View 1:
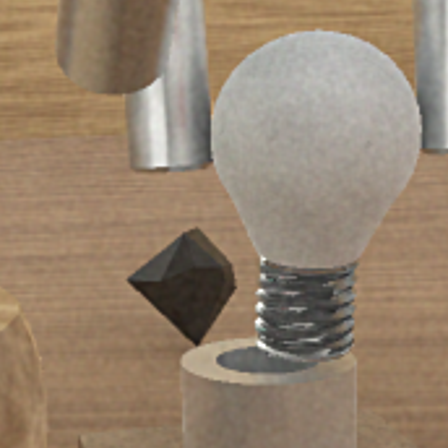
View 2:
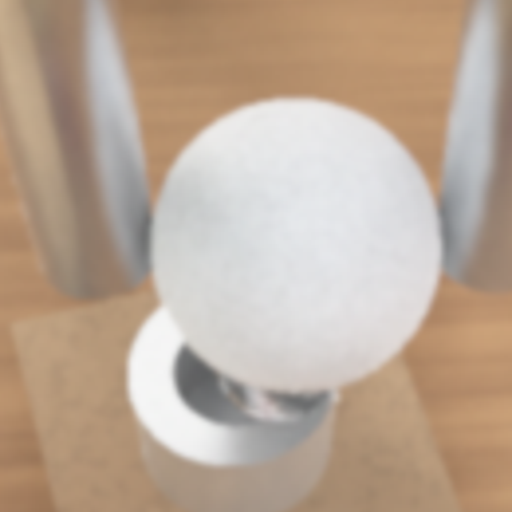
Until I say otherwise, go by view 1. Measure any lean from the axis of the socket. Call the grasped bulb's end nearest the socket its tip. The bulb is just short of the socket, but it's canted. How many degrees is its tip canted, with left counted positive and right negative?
+3°
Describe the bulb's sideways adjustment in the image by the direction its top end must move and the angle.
Left, 3°
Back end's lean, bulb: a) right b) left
a
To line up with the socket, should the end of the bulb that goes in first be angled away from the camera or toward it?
toward
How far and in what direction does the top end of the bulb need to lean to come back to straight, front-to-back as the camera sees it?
7° away from the camera
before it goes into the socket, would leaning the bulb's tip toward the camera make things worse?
no
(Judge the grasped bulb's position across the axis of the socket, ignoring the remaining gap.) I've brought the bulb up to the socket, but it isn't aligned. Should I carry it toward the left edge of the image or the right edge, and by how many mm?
The left edge, 5.0 mm
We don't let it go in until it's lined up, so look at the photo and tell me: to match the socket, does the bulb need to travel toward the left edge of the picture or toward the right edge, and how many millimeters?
Toward the left edge, 5.0 mm
